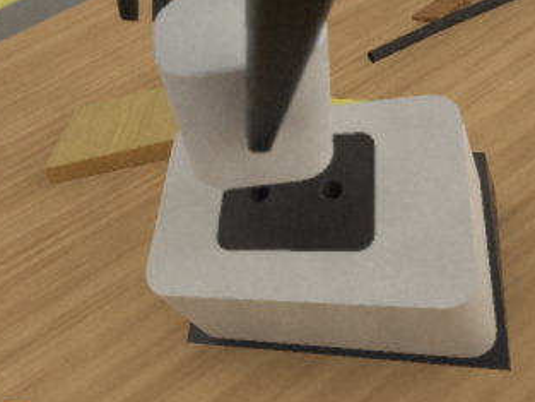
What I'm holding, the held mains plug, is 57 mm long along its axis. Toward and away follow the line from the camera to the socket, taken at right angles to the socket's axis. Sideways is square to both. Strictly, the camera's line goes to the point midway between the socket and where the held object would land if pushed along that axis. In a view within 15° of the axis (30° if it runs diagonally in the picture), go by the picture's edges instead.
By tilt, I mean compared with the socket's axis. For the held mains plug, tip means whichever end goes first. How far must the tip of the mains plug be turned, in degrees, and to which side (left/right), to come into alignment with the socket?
13 degrees, right
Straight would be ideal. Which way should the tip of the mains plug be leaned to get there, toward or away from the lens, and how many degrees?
Toward the lens, 6°
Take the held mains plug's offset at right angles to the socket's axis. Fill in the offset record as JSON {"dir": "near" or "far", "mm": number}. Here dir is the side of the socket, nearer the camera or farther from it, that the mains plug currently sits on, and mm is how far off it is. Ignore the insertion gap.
{"dir": "far", "mm": 3}
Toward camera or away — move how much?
3 mm toward the camera.
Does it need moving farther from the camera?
No.
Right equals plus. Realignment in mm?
4 mm
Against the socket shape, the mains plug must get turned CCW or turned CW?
CW
